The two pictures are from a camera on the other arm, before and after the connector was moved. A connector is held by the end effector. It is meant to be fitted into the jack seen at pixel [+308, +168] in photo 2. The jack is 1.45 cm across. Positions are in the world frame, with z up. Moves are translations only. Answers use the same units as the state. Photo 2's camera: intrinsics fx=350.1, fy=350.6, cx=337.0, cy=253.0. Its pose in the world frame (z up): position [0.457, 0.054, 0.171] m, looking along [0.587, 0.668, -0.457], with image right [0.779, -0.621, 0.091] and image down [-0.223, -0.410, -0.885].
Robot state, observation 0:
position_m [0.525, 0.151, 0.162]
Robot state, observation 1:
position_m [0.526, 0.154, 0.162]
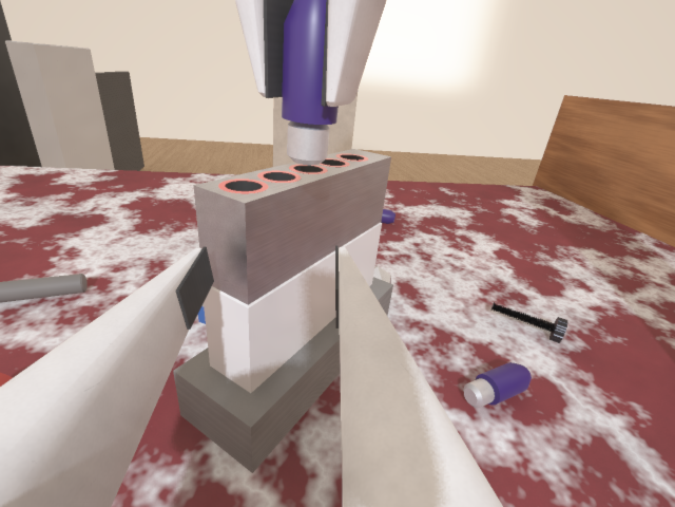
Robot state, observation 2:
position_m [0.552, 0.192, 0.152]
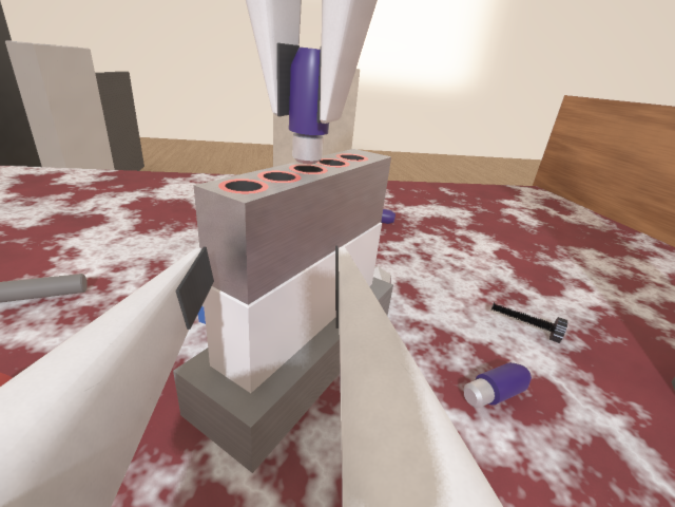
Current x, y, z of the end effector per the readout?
[0.552, 0.192, 0.152]
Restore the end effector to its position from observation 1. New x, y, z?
[0.526, 0.154, 0.162]
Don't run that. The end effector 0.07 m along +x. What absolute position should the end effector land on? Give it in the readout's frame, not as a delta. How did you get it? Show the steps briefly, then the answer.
Now at [0.552, 0.192, 0.152]
Move by [0.070, 0.000, 0.000]
x: 0.552 + 0.070 = 0.622
y: 0.192 + 0.000 = 0.192
z: 0.152 + 0.000 = 0.152
So: [0.622, 0.192, 0.152]
